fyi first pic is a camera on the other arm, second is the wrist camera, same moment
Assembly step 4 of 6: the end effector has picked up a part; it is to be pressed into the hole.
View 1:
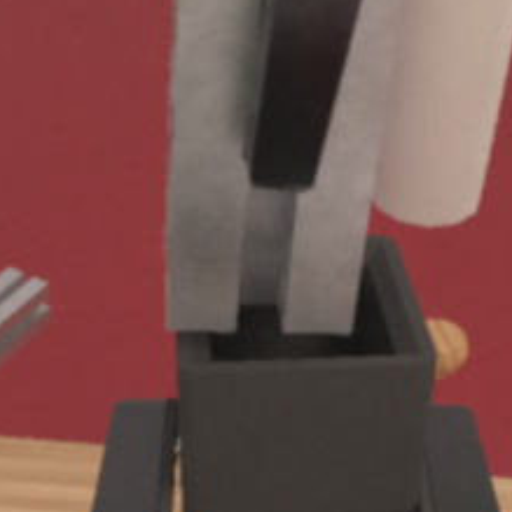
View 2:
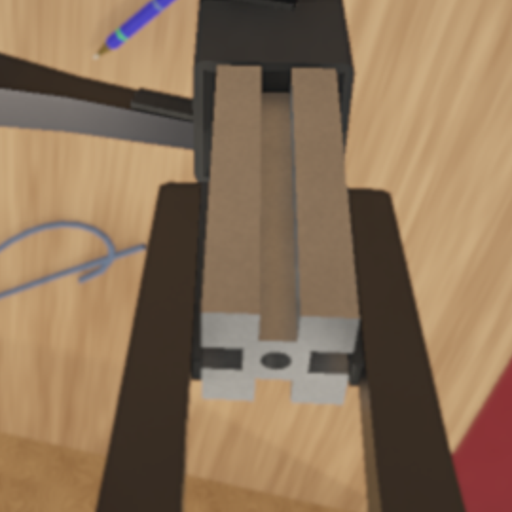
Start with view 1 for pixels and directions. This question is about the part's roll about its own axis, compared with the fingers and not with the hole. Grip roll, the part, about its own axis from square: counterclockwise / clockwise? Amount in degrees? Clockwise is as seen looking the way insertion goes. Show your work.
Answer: Across its leading end, its midline runs from (165, 280) to (338, 284)
Square in the fingers, that would run from (165, 280) to (338, 284)
So it's rolled about 0°
Answer: 0 degrees
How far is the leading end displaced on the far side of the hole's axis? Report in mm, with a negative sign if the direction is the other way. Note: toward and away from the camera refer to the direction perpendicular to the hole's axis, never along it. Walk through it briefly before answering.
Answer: View 1: leading end at (252, 282), hole at (295, 297)
View 2: leading end at (273, 112), hole at (270, 127)
Let g be the gap along the axis, d the offset away from view 1's camera, and s the offset to the right in view 1
s ≈ -5.0 mm
In view 1 it looks 1.6 mm out along the axis: 0.84 g + 0.54 d + 0.01 s = 1.6
In view 2 it looks 0.6 mm across the axis (right is positive): 0.98 d - 0.17 s = 0.6
Solving: g = 2.1 mm, d = -0.3 mm
Answer: -0.3
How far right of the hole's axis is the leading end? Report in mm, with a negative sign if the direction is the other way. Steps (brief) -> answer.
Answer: Leading end at (252, 282), hole at (295, 297)
Gap along the axis ≈ 2.1 mm
Pushed straight in, it lands at (252, 298)
Its miss has a component of 42.9 px left
Scale that way ≈ 8.6 px/mm
Offset = 42.9 / 8.6 = 5.0 mm
Answer: -5.0
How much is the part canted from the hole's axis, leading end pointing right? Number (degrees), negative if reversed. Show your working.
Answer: Leading end at (252, 282)
10 mm back along its center line: (259, 206)
If it were straight, that would be at (253, 205)
The difference has a component of 5.9 px right
At about 9.07 px/mm, that's 5.9 / 9.07 = 0.7 mm
Its tail end leans asin(0.7 / 10) = 4° that way, so its leading end points left
Answer: -4
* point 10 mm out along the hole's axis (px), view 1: (297, 222)
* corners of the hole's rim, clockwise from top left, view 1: (202, 256), (368, 250), (399, 344), (210, 351)
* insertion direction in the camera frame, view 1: [0.01, 0.82, 0.57]
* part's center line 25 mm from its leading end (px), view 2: (274, 216)
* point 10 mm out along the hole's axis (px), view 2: (271, 162)
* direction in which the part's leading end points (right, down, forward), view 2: [0.05, -0.67, 0.74]
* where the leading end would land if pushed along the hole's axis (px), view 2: (273, 105)
